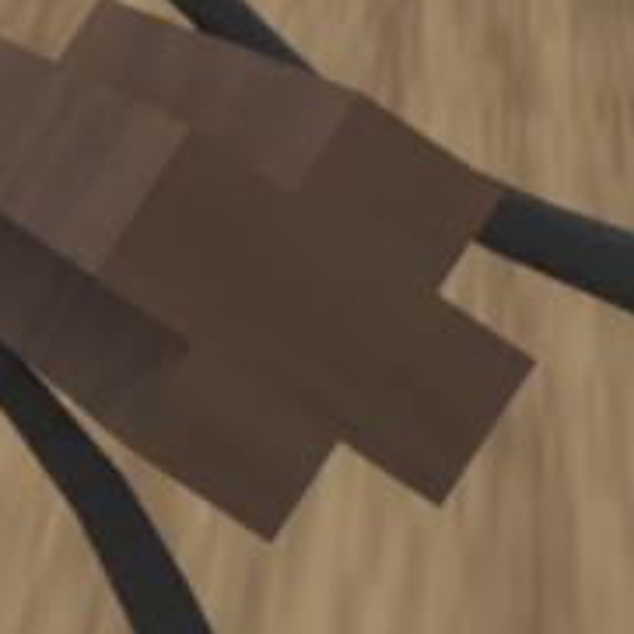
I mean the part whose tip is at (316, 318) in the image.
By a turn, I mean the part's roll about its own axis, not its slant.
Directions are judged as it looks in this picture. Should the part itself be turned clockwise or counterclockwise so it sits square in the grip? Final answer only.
clockwise
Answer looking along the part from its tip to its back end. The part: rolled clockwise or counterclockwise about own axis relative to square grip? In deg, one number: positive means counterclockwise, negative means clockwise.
10
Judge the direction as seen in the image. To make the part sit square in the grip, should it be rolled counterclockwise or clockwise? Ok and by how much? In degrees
clockwise, 10 deg
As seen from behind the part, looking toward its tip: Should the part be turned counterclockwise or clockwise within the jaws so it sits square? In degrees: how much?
counterclockwise, 10 deg
